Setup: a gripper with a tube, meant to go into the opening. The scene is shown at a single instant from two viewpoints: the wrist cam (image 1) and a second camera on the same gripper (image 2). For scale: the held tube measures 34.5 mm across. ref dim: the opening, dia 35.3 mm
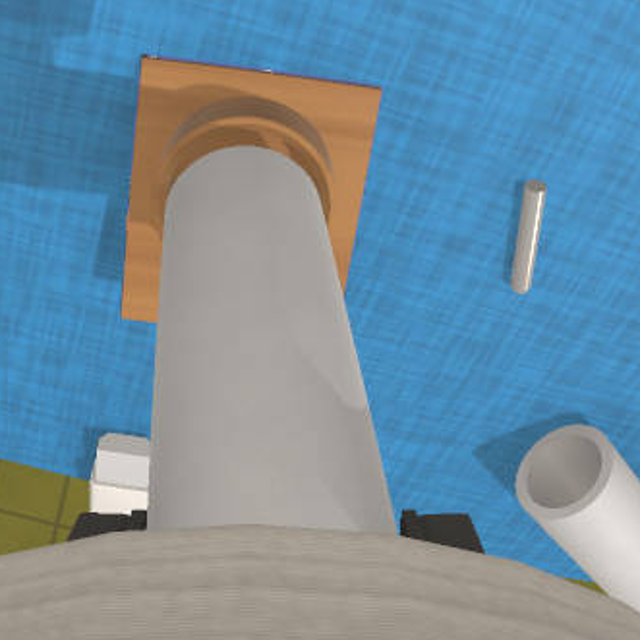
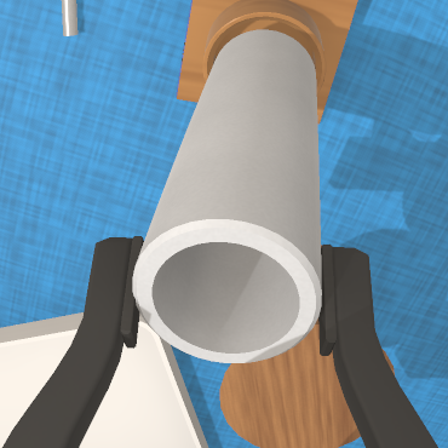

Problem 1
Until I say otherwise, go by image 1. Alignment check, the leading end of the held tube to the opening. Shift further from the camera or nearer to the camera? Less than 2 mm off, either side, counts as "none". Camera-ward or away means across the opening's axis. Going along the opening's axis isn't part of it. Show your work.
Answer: Image 1: tip at (243, 217), opening at (243, 206)
Image 2: tip at (264, 79), opening at (264, 69)
Let g be the gap along the axis, d the offset away from image 1's camera, and s the offset to the right in image 1
s ≈ 0.2 mm
In image 1 it looks 2.5 mm out along the axis: 0.37 g + 0.93 d = 2.5
In image 2 it looks 3.1 mm out along the axis: 0.44 g - 0.88 d - 0.18 s = 3.1
Solving: g = 7.0 mm, d = -0.1 mm
Answer: none
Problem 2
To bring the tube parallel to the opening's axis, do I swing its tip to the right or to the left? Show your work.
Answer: Tip at (243, 217)
50 mm back along its center line: (254, 352)
If it were straight, that would be at (231, 329)
The difference has a component of 25.6 px to the right
At about 5.77 px/mm, that's 25.6 / 5.77 = 4.4 mm
Its back end leans asin(4.4 / 50) = 5° that way, so its tip points to the left
Answer: right
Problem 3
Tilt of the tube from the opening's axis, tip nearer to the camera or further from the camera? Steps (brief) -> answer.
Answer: Tip at (243, 217)
50 mm back along its center line: (254, 352)
If it were straight, that would be at (231, 329)
The difference has a component of 21.9 px further from the camera
At about 5.0 px/mm, that's 21.9 / 5.0 = 4.4 mm
Its back end leans asin(4.4 / 50) = 5° that way, so its tip points nearer to the camera
Answer: nearer
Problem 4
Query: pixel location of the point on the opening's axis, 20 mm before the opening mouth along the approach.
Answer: (239, 242)
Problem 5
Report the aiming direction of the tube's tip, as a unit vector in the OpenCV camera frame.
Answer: [-0.08, -0.54, 0.84]
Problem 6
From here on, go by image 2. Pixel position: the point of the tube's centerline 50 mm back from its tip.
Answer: (251, 147)
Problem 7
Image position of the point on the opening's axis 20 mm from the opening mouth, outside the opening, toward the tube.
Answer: (265, 97)
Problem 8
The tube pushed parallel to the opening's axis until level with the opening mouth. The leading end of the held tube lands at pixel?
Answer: (263, 69)
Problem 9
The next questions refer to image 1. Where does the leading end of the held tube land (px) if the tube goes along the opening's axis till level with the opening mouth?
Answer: (244, 206)
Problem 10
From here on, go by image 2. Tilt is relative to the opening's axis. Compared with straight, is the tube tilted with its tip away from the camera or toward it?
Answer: It's tilted with its tip away from the camera.
